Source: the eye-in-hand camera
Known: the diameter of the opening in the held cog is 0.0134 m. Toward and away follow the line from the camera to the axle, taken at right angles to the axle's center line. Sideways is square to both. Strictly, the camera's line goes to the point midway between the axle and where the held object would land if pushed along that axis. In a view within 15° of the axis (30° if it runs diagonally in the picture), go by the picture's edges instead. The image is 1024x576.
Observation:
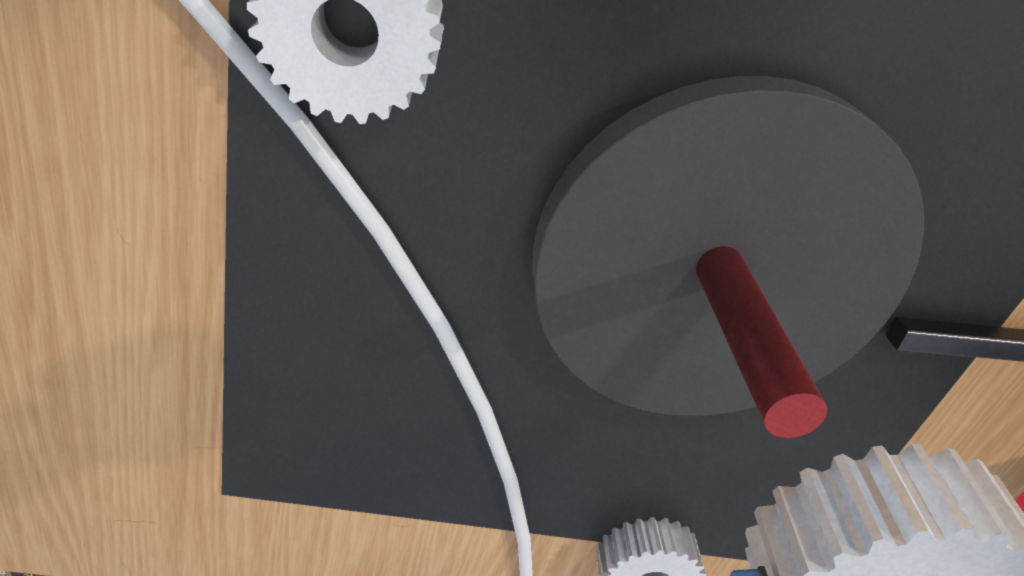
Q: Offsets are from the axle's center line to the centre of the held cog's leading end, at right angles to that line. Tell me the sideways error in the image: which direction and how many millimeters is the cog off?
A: Right, 2.4 mm

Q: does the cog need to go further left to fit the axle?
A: yes

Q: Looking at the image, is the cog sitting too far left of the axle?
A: No

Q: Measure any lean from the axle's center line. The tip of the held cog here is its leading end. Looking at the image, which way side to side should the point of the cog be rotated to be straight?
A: Left

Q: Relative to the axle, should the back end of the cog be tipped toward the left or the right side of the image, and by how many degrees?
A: Toward the right side, 3 degrees

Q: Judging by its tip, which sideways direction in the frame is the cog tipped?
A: Right

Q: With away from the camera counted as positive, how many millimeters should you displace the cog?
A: 4.7 mm
